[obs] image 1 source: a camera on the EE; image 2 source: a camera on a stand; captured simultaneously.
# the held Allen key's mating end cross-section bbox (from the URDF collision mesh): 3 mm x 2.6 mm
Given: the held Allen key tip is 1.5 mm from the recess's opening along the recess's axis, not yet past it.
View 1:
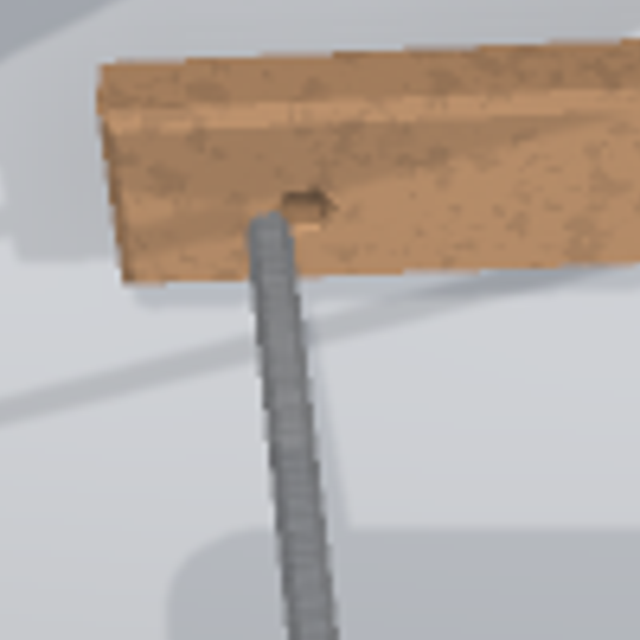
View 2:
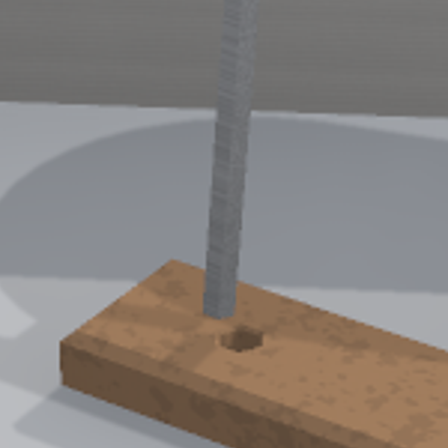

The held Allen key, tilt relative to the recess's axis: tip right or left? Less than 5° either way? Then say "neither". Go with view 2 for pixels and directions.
neither
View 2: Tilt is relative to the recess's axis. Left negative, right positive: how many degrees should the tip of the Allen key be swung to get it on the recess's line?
3°
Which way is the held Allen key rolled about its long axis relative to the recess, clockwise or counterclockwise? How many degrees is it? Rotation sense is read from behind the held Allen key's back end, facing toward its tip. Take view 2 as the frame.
Hard to tell from this view: probably between 8° clockwise and 29° counterclockwise. A closer look or another angle would help.
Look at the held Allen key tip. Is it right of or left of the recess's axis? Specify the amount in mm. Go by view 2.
left, 1.7 mm
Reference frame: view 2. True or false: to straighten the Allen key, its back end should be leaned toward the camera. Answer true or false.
false
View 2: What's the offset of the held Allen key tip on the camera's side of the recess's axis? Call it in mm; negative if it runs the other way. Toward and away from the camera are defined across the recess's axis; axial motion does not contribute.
-1.7
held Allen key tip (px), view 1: (268, 224)
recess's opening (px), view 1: (304, 211)
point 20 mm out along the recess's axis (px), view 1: (310, 453)
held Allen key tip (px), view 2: (218, 310)
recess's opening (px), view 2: (239, 338)
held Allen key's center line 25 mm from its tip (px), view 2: (239, 38)
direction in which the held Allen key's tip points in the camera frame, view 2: [-0.07, 0.83, 0.55]
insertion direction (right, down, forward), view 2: [-0.02, 0.85, 0.52]
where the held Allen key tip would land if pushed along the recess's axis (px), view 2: (218, 326)
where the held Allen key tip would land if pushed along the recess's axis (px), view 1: (268, 207)
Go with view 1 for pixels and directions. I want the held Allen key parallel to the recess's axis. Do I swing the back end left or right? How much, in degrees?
left, 4°
